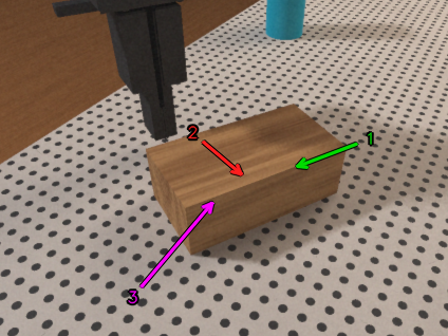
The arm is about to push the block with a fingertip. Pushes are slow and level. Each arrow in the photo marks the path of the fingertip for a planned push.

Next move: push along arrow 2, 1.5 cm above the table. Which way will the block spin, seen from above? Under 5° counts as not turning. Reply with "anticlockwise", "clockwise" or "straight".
straight
